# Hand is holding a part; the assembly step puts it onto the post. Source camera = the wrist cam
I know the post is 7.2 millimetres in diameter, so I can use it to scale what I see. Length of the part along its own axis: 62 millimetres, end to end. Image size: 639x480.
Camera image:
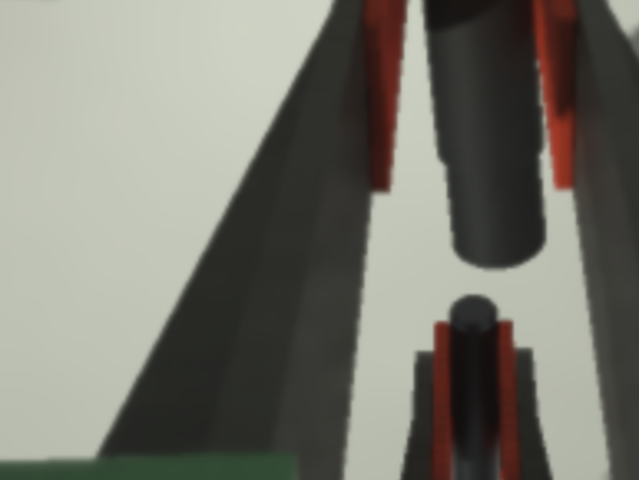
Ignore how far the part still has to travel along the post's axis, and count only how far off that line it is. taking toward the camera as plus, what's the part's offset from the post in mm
+4.0 mm
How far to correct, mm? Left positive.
3.8 mm
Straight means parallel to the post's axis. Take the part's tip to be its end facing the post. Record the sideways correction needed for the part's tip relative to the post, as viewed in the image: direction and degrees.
Left, 4°
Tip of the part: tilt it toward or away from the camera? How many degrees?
Away, 6°
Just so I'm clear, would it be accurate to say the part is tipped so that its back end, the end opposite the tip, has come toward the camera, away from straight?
No
